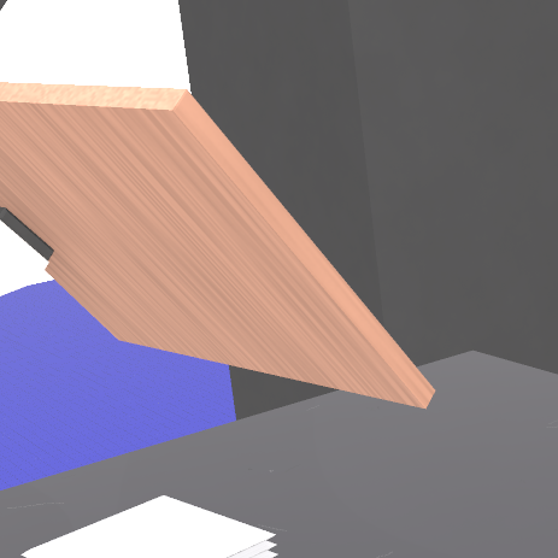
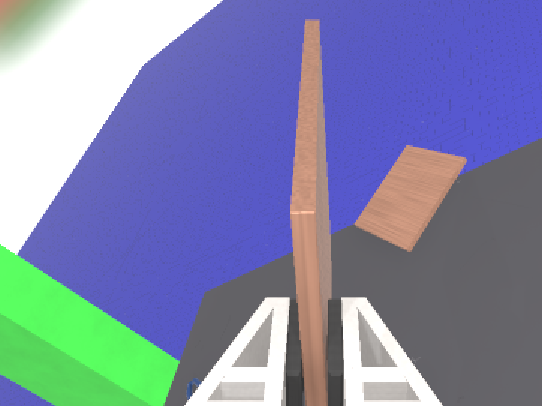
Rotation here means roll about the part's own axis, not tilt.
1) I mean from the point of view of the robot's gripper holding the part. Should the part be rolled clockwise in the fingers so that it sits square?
yes
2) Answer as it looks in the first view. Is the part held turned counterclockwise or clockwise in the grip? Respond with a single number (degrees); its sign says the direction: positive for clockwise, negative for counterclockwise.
2.6
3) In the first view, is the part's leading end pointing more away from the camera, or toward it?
toward
